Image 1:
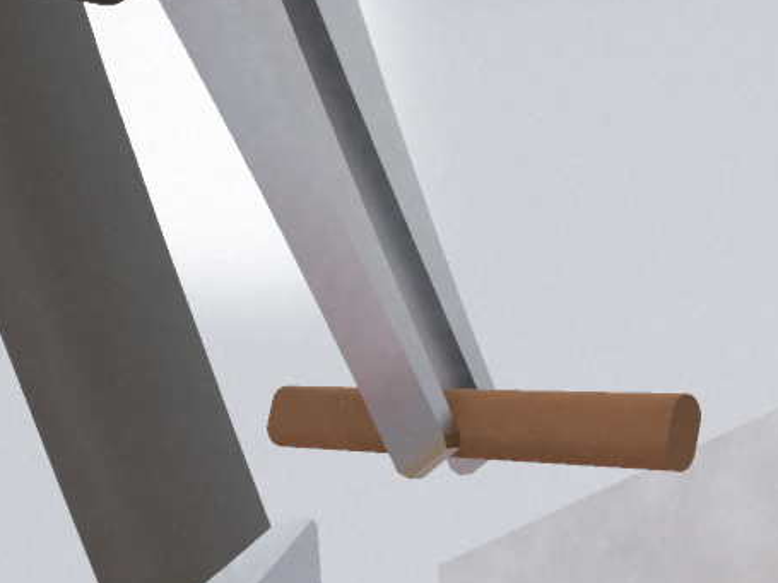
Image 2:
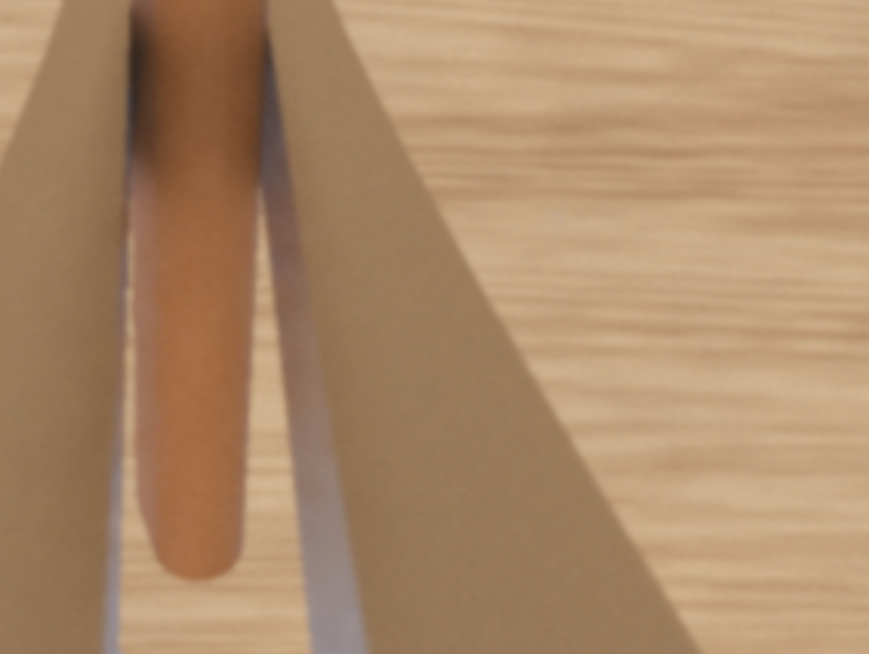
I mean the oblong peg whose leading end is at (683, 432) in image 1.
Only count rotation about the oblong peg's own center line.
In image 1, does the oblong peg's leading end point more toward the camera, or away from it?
Toward
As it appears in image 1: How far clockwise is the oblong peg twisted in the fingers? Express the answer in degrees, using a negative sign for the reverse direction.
+16
